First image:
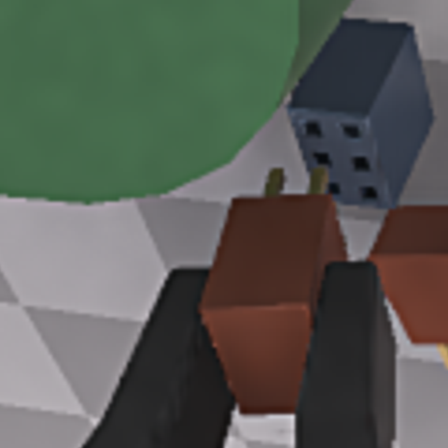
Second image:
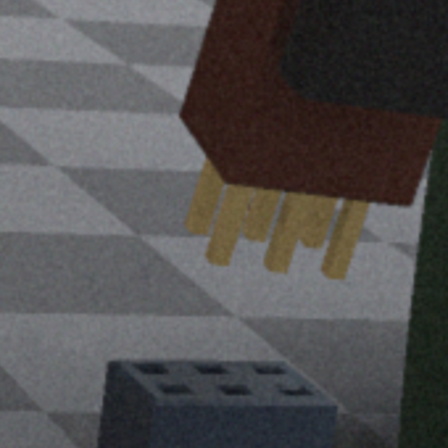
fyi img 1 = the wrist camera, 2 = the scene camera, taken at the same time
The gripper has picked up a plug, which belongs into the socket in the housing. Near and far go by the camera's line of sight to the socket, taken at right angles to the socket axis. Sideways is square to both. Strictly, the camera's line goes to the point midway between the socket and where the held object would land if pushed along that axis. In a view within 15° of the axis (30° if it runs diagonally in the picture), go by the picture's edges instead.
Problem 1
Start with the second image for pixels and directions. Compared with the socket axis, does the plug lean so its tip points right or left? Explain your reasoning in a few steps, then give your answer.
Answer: Tip at (263, 252)
10 mm back along its center line: (301, 140)
If it were straight, that would be at (279, 129)
The difference has a component of 22.4 px right
At about 12.73 px/mm, that's 22.4 / 12.73 = 1.8 mm
Its rear end leans asin(1.8 / 10) = 10° that way, so its tip points left
=> left
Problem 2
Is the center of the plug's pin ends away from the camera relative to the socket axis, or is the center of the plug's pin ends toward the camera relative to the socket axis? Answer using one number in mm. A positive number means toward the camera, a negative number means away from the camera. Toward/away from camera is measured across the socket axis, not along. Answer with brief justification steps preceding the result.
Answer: The second image: tip at (263, 252), socket at (222, 379)
The first image: tip at (309, 207), socket at (340, 162)
Let g be the gap along the axis, d the offset away from the second image's camera, and s the offset to the right in the second image
s ≈ 2.0 mm
In the second image it looks 10.3 mm out along the axis: 0.96 g + 0.29 d = 10.3
In the first image it looks -0.9 mm across the axis (right is positive): -0.99 d - 0.13 s = -0.9
Solving: g = 10.5 mm, d = 0.6 mm
=> -0.6
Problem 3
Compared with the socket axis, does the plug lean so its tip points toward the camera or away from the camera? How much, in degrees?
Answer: 10 deg away
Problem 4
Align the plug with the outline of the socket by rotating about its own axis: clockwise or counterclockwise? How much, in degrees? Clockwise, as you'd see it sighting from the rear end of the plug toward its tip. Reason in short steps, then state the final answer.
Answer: Across its tip, its midline runs from (197, 244) to (329, 260)
Matched to the socket, that would run from (197, 244) to (329, 260)
So it's rolled about 0°
=> 0 deg
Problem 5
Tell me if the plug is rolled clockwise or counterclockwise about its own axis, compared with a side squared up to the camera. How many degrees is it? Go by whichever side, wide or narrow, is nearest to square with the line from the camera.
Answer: 28 deg counterclockwise
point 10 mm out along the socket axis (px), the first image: (313, 216)
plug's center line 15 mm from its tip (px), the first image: (289, 289)
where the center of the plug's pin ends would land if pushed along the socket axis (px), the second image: (247, 380)
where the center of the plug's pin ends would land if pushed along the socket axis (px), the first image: (338, 149)
